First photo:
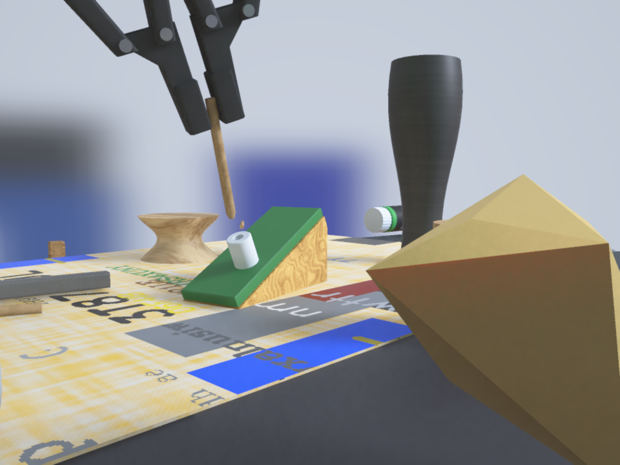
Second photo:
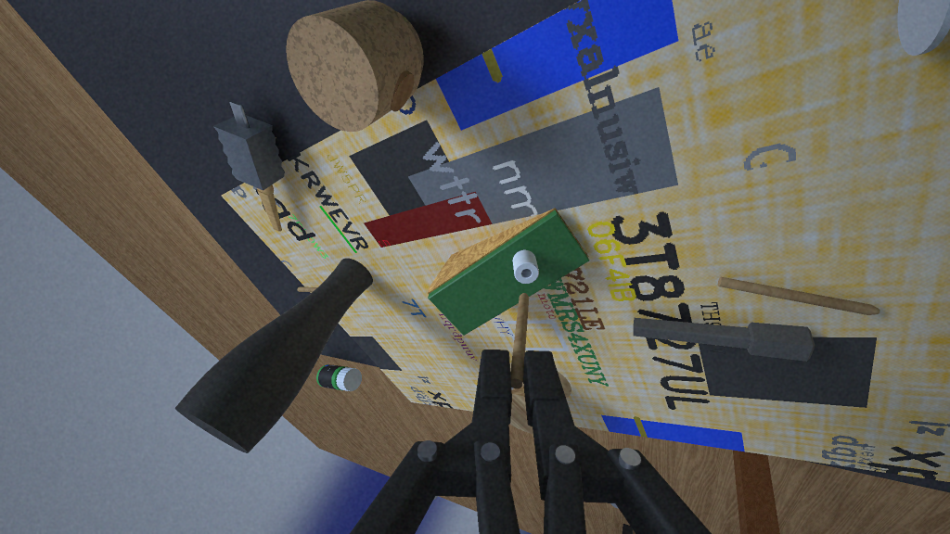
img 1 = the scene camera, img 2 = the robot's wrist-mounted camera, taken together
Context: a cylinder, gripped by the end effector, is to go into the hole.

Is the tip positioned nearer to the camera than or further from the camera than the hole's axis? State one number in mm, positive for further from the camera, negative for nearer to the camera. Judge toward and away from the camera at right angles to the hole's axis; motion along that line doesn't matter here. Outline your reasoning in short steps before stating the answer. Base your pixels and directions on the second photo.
The second photo: tip at (524, 294), hole at (526, 273)
The first photo: tip at (231, 218), hole at (238, 237)
Let g be the gap along the axis, d the offset away from the second photo's camera, and s the offset to the right in the second photo
s ≈ -2.4 mm
In the second photo it looks 9.0 mm out along the axis: 0.49 g + 0.87 d + 0.01 s = 9.0
In the first photo it looks 8.7 mm out along the axis: 0.9 g + 0.41 d - 0.15 s = 8.7
Solving: g = 6.1 mm, d = 6.9 mm
=> +6.9

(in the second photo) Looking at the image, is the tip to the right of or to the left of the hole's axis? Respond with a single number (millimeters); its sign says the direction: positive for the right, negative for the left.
-2.4

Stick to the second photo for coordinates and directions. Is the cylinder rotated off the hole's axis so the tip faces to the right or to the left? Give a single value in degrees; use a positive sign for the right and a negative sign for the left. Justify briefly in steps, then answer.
Tip at (524, 294)
50 mm back along its center line: (516, 377)
If it were straight, that would be at (537, 379)
The difference has a component of 20.0 px to the left
At about 3.17 px/mm, that's 20.0 / 3.17 = 6.3 mm
Its rear end leans asin(6.3 / 50) = 7° that way, so its tip points to the right
=> +7
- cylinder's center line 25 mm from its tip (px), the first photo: (221, 164)
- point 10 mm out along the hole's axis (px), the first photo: (231, 217)
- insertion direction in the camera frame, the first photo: [0.22, 0.86, 0.46]
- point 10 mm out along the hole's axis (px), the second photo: (528, 285)
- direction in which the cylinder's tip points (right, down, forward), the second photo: [0.17, -0.46, 0.87]
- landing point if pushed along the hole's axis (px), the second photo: (523, 287)
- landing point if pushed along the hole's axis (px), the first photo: (235, 230)
